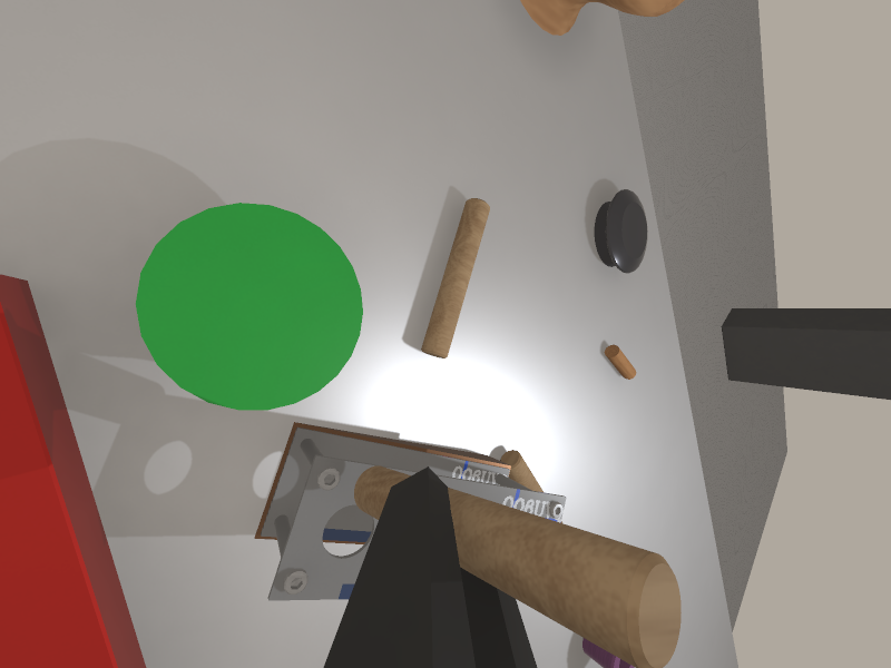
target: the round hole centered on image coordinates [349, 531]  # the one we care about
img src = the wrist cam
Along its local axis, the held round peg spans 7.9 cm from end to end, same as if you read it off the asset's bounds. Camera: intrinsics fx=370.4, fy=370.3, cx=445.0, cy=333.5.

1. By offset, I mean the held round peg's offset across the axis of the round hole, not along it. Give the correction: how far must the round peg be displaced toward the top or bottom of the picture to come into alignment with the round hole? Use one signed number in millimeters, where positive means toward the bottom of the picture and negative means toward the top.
+15.1 mm
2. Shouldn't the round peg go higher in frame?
No
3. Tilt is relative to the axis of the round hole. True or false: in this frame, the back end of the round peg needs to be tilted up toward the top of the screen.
False
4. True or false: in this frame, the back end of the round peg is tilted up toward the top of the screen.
True
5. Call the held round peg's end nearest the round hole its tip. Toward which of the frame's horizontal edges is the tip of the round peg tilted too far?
Toward the bottom edge
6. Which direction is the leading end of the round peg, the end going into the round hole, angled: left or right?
left
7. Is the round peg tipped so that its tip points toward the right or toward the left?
Its tip points toward the left.
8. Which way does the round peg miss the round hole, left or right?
right
